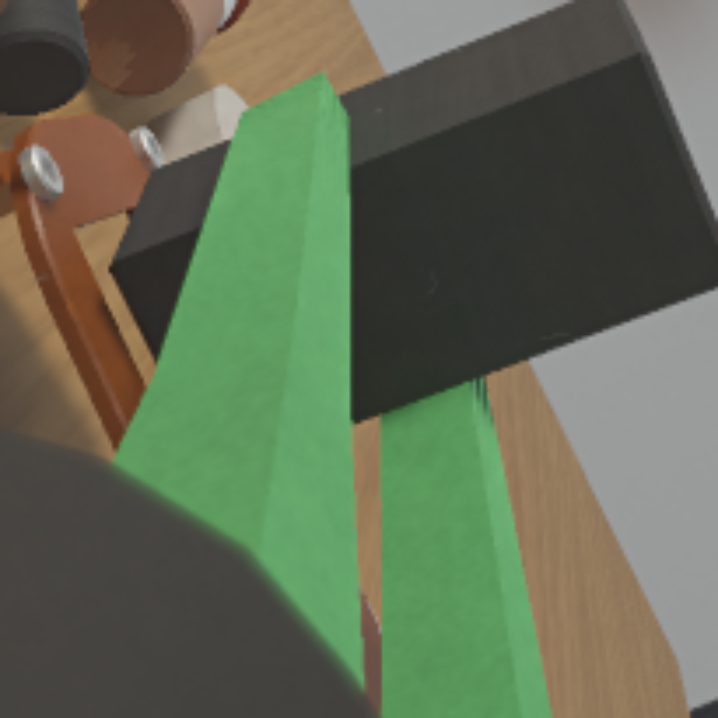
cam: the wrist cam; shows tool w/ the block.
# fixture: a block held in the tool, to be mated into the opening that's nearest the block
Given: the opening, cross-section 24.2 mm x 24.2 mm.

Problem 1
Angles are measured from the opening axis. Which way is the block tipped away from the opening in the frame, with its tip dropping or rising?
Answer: rising

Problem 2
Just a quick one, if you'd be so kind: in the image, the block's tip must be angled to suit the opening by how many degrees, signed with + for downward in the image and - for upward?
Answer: +4°

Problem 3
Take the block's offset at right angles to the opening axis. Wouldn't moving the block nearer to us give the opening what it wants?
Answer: No

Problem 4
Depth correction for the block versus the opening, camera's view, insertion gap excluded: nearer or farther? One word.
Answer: farther
